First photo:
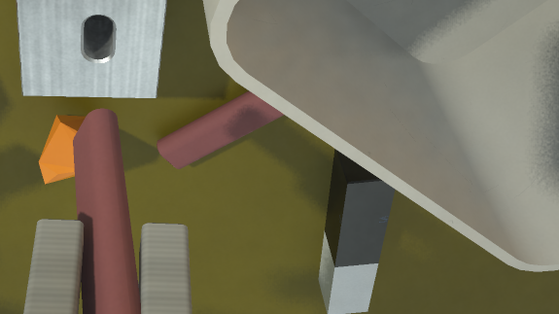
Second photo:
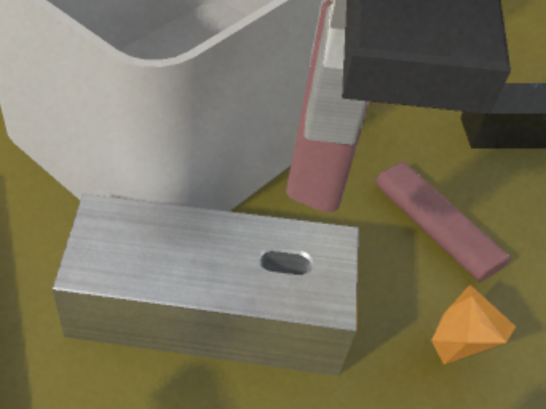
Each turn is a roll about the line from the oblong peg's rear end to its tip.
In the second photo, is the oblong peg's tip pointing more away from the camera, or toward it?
away
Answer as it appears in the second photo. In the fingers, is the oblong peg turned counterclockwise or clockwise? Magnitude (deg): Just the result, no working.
clockwise, 22°
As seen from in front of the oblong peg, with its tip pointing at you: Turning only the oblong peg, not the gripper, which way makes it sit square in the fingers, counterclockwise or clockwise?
clockwise
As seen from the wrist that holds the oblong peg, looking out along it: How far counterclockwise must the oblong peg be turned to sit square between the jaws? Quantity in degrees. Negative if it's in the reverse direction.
22
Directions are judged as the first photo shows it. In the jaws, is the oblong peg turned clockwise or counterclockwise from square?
clockwise
